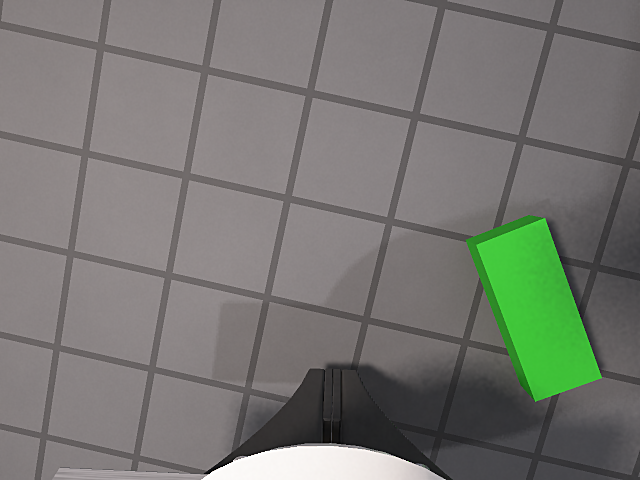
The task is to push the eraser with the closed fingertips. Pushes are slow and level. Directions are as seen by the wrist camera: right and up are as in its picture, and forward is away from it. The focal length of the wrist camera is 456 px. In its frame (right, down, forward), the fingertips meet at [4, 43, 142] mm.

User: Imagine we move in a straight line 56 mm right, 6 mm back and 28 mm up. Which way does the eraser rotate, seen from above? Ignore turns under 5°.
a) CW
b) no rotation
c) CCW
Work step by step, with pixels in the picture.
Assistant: The push goes from [332, 380] to [522, 293].
In the picture, it goes mostly right.
The center of mass is at [531, 307].
The push's line passes above the center of mass.
Pushing right, above the center of mass, turns it clockwise.
Answer: a
